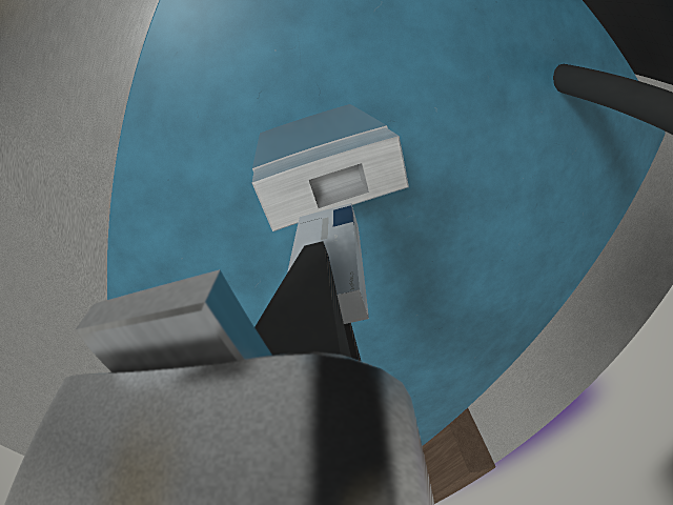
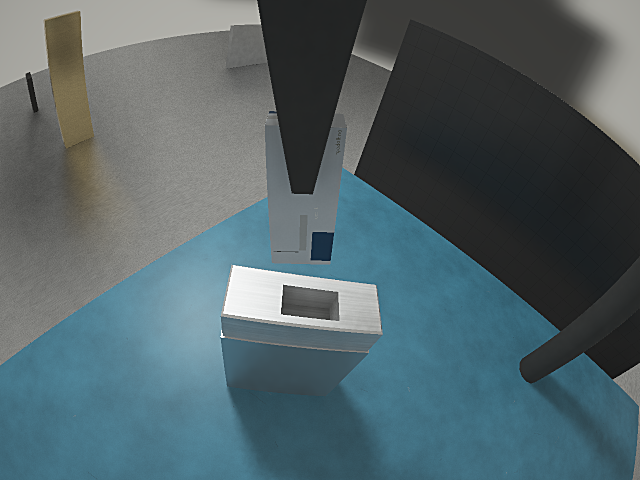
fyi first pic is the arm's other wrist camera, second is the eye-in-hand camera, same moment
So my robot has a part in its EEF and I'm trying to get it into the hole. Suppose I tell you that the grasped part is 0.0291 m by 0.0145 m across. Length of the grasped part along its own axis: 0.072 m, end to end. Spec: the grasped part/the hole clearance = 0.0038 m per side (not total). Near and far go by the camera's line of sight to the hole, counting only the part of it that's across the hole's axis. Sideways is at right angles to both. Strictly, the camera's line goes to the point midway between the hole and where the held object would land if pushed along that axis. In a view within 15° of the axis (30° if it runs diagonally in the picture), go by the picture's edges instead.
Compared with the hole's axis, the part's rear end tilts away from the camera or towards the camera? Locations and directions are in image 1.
Towards

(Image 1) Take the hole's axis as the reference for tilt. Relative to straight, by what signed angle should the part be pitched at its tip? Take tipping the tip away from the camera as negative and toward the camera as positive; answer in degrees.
+4.0°

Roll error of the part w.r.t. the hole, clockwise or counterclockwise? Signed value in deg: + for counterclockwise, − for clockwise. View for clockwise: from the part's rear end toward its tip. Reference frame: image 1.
1.0

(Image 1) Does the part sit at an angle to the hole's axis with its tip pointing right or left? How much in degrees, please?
9.1° right

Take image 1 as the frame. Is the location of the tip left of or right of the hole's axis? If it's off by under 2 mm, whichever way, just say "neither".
Left

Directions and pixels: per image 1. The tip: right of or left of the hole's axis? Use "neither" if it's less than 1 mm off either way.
Left

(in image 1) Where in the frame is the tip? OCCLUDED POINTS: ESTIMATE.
(329, 221)

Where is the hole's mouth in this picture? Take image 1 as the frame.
(339, 186)

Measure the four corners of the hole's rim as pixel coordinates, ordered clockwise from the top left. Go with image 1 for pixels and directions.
(308, 180), (361, 163), (369, 192), (318, 208)

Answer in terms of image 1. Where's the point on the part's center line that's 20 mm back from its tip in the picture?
(328, 240)

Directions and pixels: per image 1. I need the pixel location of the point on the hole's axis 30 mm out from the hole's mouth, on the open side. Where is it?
(348, 204)

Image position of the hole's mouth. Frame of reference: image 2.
(310, 302)

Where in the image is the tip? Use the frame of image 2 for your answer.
(301, 253)

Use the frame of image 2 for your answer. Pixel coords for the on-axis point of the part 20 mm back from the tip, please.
(302, 224)

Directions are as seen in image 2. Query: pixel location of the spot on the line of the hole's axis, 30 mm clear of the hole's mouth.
(321, 275)

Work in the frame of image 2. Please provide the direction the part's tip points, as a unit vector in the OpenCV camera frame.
[-0.06, 0.72, 0.69]

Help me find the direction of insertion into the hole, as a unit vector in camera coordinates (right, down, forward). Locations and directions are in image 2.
[-0.23, 0.66, 0.71]

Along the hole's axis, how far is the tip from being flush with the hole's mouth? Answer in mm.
44.4 mm

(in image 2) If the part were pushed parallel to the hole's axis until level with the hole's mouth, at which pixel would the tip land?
(288, 298)

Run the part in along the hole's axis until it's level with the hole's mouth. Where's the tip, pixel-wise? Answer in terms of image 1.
(318, 191)
